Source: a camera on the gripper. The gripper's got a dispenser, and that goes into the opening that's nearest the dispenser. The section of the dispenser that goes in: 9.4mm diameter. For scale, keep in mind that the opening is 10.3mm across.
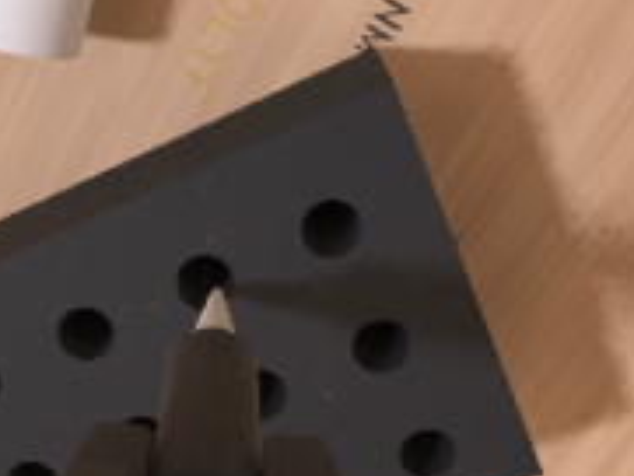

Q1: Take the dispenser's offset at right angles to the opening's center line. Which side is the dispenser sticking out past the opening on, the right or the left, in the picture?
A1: right

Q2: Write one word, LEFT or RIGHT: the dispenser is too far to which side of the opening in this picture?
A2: RIGHT
